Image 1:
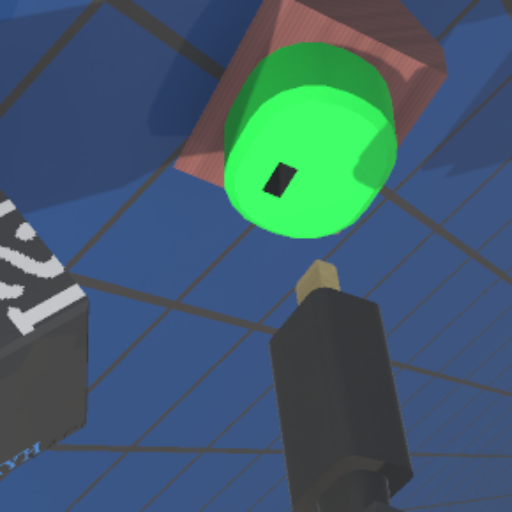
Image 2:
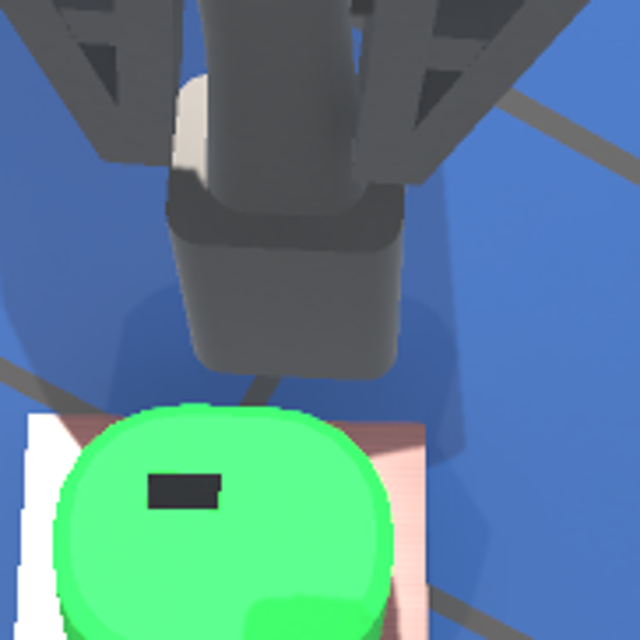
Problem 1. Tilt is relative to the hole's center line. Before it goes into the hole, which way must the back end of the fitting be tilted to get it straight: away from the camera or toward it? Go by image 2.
The back end must be tilted 7° away from the camera.
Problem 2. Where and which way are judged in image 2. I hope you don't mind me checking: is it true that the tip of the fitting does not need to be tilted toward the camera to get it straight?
No
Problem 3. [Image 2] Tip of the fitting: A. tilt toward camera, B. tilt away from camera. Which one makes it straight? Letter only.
A
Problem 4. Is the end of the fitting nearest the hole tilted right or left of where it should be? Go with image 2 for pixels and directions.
right
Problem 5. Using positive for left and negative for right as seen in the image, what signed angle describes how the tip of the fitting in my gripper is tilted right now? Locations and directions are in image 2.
-3°
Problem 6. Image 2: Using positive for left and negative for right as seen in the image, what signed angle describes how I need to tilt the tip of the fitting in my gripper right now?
3°
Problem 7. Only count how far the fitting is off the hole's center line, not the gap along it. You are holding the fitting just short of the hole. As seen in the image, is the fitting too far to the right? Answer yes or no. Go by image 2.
Yes
